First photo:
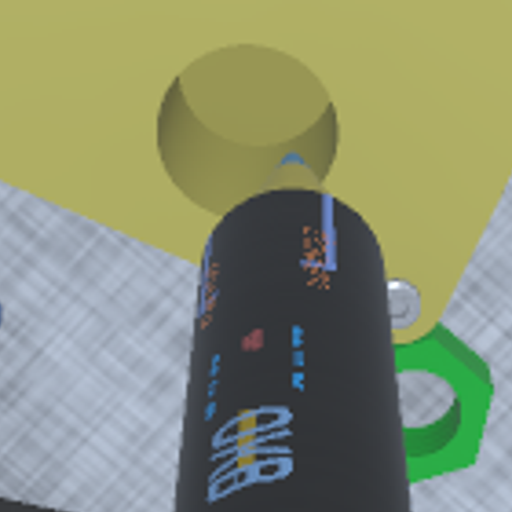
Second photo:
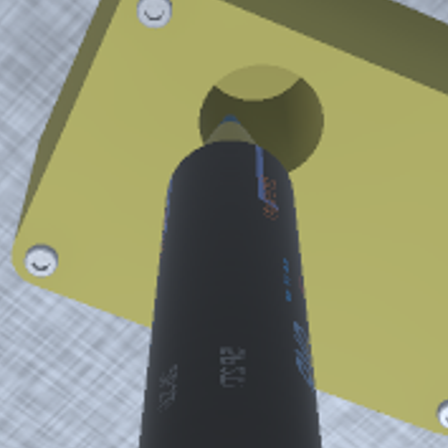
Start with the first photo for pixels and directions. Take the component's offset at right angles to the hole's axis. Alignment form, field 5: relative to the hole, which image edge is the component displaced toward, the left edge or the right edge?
Right edge
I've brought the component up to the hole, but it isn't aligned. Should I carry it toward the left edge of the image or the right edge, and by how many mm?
The left edge, 5 mm
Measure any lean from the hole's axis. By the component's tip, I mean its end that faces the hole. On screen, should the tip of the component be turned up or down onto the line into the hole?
down
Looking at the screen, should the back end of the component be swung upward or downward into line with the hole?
upward
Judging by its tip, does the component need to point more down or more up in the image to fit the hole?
down
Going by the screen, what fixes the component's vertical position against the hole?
Bring it higher
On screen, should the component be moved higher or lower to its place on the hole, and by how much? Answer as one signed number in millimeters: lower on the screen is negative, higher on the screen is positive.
+2 mm
